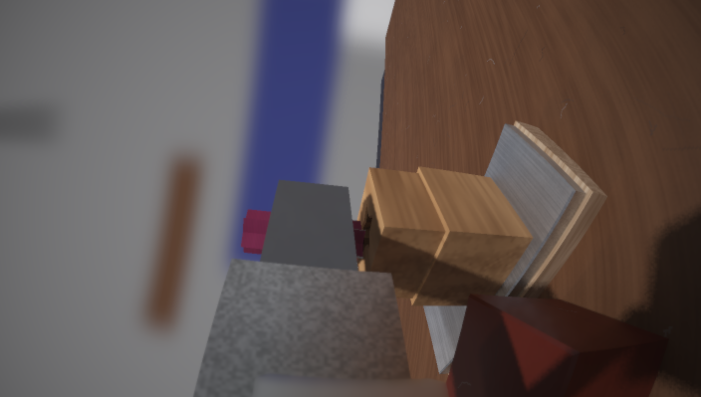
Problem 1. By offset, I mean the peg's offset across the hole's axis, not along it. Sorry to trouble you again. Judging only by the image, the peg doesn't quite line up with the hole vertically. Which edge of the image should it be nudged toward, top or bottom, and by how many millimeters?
Top, 5 mm
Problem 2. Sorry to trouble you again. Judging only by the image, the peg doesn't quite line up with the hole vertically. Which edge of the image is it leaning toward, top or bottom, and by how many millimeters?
Bottom, 5 mm
